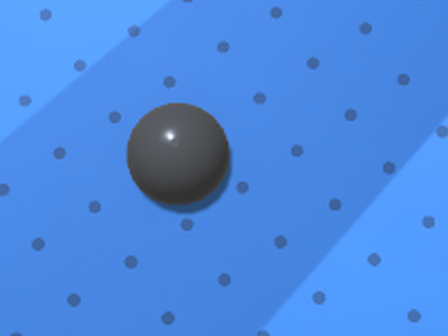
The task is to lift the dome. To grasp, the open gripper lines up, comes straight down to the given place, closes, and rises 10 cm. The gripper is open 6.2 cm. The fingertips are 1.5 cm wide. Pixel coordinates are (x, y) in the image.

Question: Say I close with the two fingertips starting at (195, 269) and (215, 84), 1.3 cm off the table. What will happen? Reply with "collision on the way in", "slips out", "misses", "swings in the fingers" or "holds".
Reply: slips out
